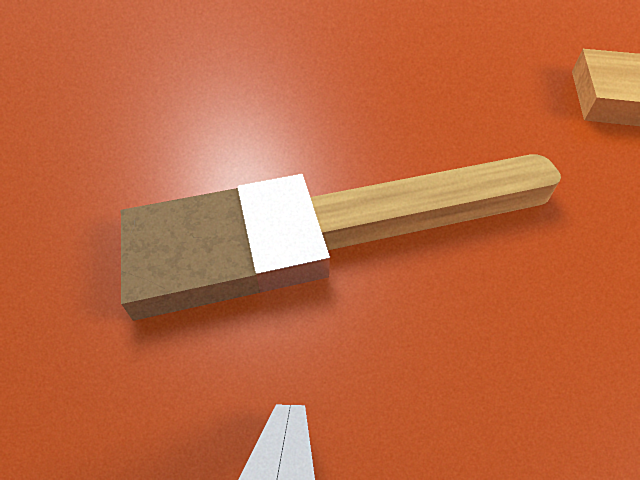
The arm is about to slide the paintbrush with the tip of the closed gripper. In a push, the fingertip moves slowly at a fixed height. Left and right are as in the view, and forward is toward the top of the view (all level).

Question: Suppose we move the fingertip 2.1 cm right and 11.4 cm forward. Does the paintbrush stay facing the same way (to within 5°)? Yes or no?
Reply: No
